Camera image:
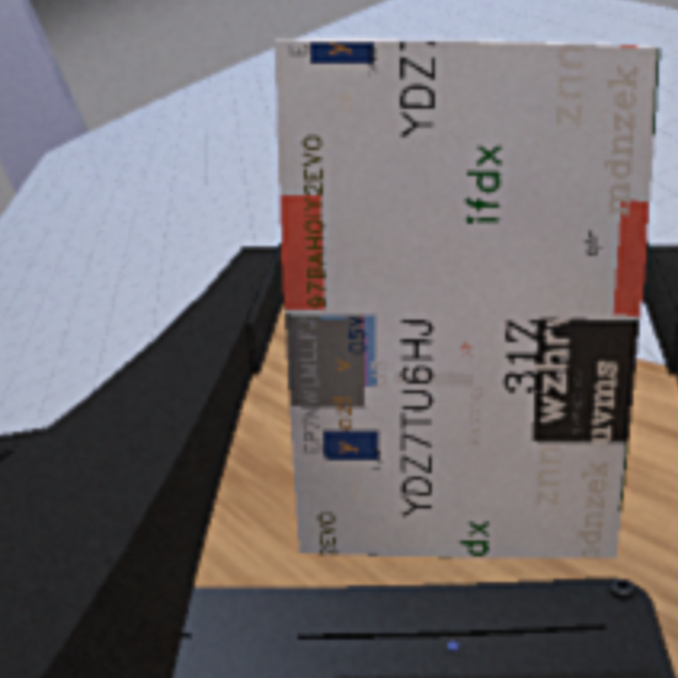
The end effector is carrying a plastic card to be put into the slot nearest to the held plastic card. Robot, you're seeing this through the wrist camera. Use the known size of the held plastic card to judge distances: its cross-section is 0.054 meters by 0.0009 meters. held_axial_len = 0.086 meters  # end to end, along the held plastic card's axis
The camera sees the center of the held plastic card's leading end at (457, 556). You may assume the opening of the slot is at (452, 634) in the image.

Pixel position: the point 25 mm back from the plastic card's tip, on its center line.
(460, 428)

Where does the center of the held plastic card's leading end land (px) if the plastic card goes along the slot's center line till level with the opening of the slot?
(458, 625)

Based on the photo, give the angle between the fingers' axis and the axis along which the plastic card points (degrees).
93°

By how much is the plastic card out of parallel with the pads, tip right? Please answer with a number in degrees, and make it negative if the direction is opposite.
-1

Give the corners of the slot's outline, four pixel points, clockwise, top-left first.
(302, 634), (600, 624), (601, 629), (301, 639)

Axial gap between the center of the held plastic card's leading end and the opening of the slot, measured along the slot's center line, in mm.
15.4 mm

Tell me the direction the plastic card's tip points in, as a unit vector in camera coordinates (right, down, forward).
[-0.01, 0.93, 0.38]

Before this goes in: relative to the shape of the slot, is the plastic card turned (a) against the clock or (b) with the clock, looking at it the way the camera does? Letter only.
b

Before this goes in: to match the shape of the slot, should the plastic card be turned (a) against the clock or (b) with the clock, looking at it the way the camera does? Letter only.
a

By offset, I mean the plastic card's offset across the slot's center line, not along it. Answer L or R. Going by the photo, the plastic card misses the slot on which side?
R

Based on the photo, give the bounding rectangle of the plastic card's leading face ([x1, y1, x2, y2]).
[307, 551, 608, 558]

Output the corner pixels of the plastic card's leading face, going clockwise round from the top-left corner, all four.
(308, 551), (607, 555), (608, 558), (307, 554)

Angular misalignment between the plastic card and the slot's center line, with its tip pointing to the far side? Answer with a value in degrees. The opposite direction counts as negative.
-1

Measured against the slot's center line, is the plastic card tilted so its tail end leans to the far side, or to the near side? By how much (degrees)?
Far side, 1°

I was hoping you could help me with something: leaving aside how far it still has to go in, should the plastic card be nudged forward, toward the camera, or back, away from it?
forward

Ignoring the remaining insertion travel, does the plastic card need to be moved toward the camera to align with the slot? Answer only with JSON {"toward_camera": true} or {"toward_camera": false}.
{"toward_camera": true}
